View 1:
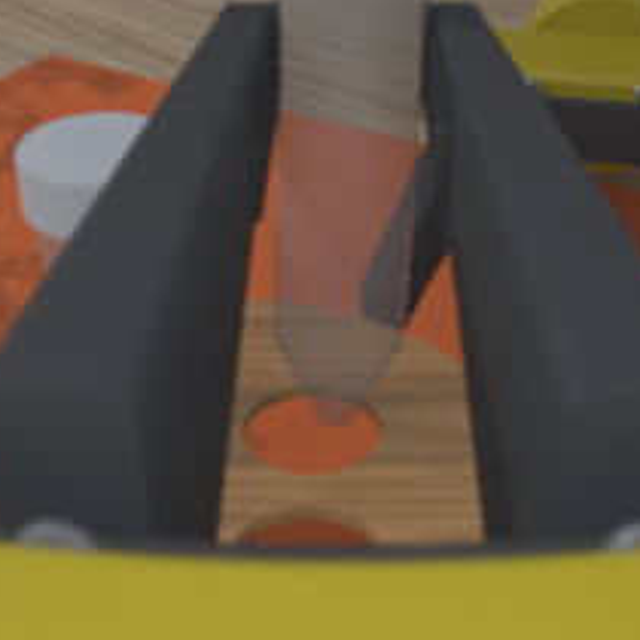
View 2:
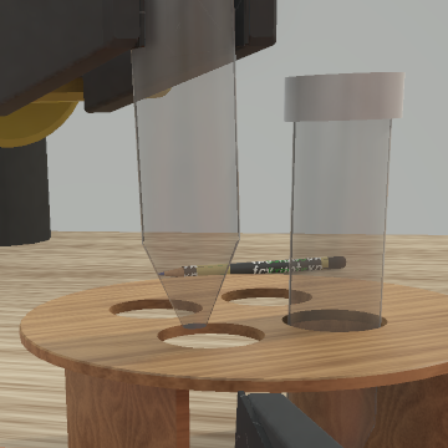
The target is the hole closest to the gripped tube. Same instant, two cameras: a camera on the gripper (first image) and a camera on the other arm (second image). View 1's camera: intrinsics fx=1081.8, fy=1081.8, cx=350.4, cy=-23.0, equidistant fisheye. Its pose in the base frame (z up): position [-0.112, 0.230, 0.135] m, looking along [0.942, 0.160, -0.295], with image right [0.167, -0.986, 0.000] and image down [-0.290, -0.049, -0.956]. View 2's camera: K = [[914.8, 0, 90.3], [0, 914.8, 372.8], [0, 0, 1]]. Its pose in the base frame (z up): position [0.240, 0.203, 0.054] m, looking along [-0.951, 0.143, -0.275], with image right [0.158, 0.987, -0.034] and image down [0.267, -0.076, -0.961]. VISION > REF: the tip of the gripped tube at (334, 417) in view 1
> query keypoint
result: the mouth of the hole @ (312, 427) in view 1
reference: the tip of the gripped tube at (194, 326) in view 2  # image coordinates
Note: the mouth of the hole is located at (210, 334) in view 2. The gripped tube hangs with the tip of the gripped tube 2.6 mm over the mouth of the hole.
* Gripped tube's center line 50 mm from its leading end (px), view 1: (345, 177)
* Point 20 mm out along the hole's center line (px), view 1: (309, 341)
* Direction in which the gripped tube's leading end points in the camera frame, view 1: [-0.04, 0.96, 0.29]
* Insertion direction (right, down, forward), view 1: [0.00, 0.96, 0.29]
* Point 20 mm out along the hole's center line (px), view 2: (210, 249)
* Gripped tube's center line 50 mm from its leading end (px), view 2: (185, 103)
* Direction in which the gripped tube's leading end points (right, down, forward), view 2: [0.07, 0.95, 0.29]
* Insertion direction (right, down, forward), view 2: [0.03, 0.96, 0.28]
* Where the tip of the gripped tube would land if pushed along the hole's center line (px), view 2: (194, 336)
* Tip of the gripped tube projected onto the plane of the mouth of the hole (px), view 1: (334, 428)
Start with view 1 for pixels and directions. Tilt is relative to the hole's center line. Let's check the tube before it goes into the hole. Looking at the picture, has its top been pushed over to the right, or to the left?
Right
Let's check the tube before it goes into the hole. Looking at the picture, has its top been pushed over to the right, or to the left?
Right
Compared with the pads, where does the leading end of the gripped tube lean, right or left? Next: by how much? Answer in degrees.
Left, 2°
